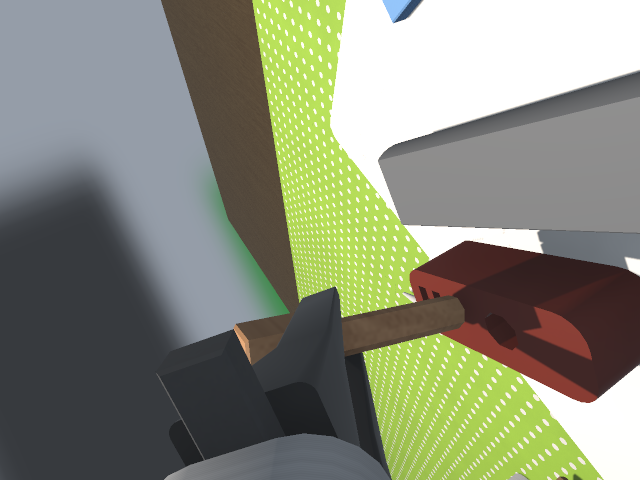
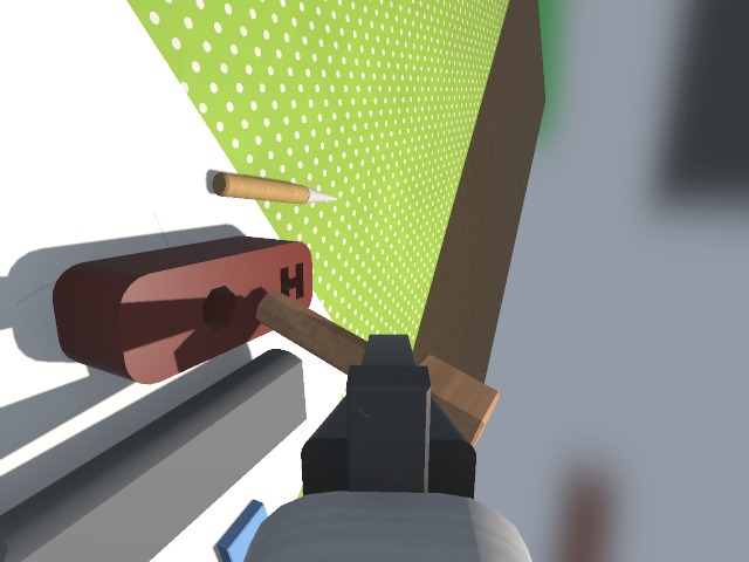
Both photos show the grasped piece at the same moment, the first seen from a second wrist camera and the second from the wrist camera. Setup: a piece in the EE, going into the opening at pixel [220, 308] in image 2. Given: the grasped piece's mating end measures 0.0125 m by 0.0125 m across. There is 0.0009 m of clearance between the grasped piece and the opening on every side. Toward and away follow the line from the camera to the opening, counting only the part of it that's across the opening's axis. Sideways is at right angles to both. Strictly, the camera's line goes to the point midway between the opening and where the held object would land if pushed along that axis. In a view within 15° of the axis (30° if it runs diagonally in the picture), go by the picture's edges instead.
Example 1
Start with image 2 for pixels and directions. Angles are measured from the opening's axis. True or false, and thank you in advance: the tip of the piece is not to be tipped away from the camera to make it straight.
False

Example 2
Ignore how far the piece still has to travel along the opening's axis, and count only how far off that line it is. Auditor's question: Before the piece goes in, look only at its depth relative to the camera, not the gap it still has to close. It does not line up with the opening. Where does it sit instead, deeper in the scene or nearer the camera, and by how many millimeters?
Deeper in the scene, 20 mm

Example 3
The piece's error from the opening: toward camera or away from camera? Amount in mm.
Away from camera, 20 mm.

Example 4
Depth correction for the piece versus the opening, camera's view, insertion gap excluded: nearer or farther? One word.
nearer

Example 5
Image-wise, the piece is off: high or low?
High

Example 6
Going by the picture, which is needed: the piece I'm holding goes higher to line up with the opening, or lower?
lower

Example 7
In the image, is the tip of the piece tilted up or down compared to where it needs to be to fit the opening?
up
